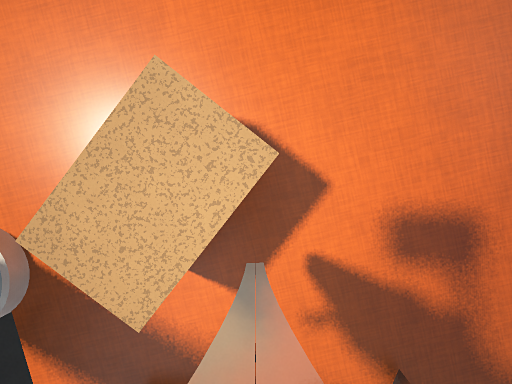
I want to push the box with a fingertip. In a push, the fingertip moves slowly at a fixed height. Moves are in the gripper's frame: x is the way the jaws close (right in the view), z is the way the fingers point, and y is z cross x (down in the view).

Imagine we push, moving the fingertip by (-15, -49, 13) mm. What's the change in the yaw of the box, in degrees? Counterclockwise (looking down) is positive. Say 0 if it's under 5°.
16

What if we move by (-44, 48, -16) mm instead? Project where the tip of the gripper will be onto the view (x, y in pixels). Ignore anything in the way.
(177, 365)

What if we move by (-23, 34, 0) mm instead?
(218, 321)
